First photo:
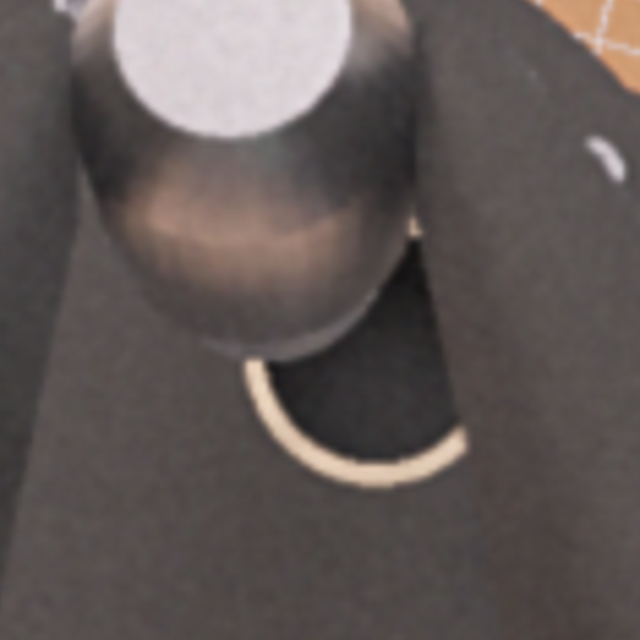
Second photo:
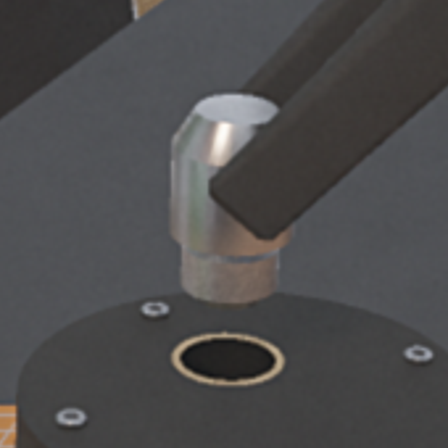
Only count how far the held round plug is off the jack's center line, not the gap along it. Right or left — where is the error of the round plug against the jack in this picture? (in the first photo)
Left
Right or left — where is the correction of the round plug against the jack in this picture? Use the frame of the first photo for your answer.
Right
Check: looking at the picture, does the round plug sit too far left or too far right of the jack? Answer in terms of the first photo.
Too far left
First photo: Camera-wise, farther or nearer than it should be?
Farther
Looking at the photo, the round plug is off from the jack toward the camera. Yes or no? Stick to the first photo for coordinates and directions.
No
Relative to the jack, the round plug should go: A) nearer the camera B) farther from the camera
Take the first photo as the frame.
A
